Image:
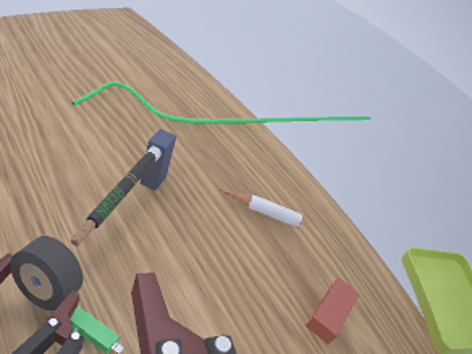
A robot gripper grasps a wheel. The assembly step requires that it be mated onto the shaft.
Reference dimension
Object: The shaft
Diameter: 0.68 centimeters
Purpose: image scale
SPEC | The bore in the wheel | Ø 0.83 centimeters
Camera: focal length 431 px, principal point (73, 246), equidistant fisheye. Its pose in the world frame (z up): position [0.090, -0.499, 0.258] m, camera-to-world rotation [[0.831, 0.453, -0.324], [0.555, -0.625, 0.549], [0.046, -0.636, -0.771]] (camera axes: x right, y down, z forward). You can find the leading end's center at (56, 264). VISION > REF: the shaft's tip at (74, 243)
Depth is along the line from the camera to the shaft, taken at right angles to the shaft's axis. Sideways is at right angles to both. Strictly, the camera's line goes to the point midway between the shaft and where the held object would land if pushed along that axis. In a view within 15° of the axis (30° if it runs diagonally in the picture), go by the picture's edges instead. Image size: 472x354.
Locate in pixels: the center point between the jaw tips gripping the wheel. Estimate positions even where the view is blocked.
(42, 278)

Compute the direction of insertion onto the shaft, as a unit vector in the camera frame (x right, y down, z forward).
[0.55, -0.63, 0.55]

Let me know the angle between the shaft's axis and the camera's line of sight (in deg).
56 deg

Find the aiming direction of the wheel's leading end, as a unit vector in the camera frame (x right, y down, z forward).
[0.60, -0.49, 0.64]

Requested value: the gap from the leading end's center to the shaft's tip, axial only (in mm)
19.3 mm

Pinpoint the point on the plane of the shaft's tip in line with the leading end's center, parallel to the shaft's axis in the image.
(73, 246)

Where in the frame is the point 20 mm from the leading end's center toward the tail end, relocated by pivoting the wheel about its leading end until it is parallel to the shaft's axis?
(38, 285)

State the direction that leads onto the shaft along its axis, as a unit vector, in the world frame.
[0.00, 1.00, 0.00]

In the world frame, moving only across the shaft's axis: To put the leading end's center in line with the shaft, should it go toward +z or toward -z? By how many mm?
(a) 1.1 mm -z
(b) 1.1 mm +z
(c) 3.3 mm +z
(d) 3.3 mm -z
c

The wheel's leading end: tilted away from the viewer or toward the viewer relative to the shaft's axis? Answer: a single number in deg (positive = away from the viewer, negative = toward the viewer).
7

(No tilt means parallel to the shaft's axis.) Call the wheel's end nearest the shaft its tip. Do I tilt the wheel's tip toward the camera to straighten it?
Yes.

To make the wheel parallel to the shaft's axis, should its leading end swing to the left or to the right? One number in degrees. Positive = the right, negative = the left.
-7

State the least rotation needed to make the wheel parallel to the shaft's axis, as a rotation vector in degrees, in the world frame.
[9, 0, 4]
